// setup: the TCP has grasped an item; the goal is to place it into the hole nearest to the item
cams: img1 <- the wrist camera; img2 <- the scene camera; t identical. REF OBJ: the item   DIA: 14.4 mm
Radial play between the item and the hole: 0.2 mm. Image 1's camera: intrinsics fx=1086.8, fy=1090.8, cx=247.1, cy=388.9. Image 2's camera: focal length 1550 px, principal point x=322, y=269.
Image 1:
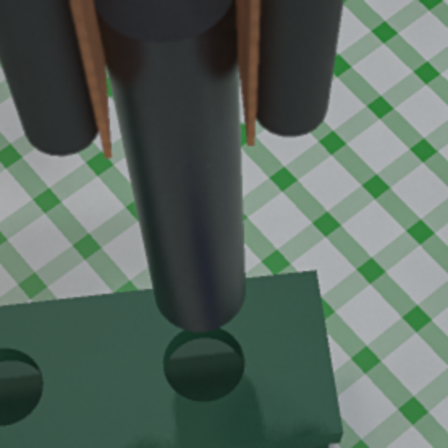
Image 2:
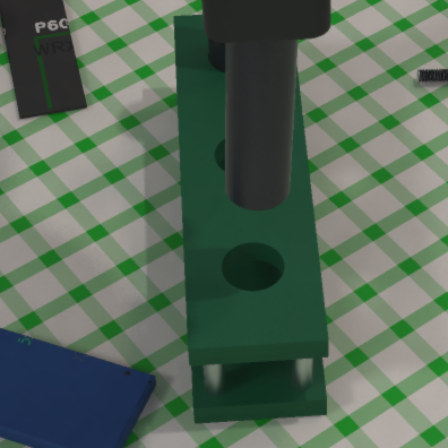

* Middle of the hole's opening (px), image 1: x=203, y=362
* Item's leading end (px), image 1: x=200, y=289
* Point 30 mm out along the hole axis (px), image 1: x=198, y=293
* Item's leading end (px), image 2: x=257, y=186
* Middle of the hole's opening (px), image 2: x=253, y=266
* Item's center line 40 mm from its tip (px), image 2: x=261, y=48
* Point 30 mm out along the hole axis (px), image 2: x=250, y=179
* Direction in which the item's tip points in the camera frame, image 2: [-0.05, 0.65, 0.76]
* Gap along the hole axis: 27.8 mm
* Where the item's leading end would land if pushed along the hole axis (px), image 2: x=259, y=267
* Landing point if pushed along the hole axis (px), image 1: x=205, y=354

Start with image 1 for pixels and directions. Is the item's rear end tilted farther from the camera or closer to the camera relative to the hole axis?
Farther

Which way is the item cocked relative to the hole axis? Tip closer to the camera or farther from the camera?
Closer

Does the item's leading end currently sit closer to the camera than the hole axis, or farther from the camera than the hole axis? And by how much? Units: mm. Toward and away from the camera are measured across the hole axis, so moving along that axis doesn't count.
Farther, 1.5 mm

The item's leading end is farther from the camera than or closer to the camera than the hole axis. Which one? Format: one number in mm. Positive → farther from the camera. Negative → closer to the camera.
1.5

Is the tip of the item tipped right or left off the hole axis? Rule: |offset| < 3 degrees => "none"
none

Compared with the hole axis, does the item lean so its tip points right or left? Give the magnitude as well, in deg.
Right, 1 degree

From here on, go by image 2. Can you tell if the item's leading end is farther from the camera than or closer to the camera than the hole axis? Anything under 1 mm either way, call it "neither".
neither

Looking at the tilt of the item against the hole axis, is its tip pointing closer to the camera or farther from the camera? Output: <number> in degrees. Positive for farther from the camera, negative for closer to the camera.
-1
